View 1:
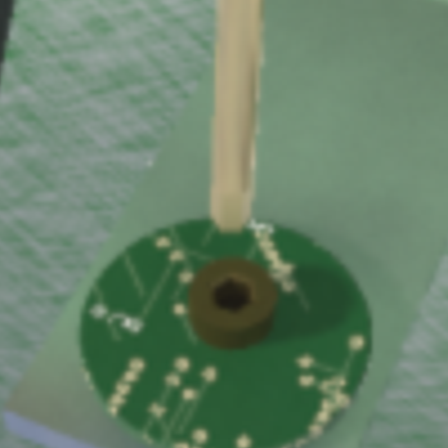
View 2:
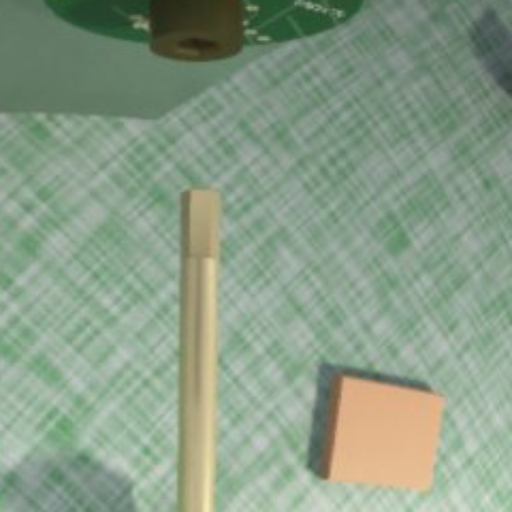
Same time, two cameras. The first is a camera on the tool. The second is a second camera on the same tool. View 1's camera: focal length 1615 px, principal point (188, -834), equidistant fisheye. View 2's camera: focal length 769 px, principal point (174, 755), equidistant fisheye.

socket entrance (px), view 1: (232, 292)
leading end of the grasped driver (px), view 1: (230, 217)
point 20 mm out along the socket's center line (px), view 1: (235, 225)
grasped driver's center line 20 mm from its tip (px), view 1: (234, 137)
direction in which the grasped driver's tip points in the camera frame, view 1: [-0.01, 0.93, 0.38]
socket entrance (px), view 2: (195, 47)
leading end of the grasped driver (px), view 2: (200, 190)
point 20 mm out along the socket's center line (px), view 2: (195, 177)
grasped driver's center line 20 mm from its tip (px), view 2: (198, 331)
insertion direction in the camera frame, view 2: [0.00, -0.86, -0.51]
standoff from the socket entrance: 21.7 mm
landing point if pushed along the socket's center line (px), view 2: (201, 47)
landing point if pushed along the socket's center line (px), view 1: (227, 291)
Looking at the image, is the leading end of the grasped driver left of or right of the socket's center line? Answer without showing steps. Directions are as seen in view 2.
right
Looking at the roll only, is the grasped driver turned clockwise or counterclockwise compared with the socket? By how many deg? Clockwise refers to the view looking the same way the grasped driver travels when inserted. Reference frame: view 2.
24.0° counterclockwise
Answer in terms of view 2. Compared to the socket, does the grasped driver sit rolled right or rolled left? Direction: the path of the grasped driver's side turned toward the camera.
left
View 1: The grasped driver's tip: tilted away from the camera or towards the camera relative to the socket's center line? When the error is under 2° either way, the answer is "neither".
neither
